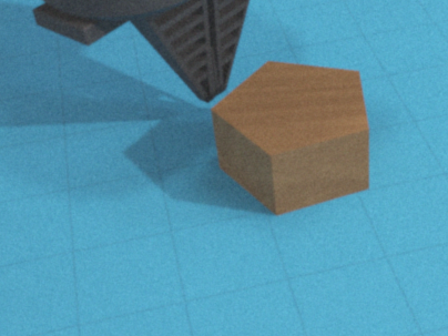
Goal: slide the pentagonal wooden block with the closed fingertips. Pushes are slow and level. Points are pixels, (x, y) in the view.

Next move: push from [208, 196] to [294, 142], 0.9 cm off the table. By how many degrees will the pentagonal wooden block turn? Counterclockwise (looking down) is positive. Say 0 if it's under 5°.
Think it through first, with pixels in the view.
In the view, it goes mostly right.
The center of mass is at [297, 133]. Projected to the push's height, it's at [298, 141].
The push's line passes through the center of mass.
Pushing right, through the center of mass, slides it with almost no turn.
Answer: 0
